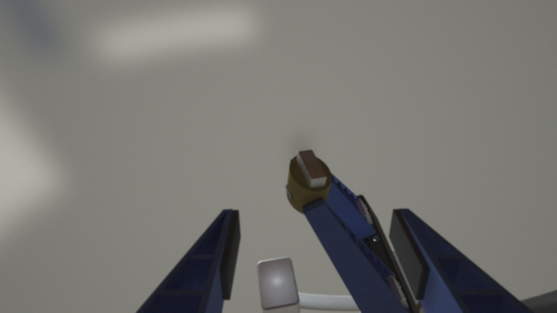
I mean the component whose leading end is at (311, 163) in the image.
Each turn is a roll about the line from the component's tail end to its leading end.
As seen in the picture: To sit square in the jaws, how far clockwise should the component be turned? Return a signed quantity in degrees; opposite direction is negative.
7.7
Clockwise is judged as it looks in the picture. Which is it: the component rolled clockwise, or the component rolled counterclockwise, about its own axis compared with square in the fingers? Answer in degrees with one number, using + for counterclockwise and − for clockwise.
7.7
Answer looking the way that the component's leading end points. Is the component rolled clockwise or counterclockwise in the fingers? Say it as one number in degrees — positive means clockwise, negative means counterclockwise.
7.7
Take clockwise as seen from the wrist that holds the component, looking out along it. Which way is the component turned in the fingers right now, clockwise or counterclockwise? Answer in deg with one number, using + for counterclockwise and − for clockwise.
-7.7
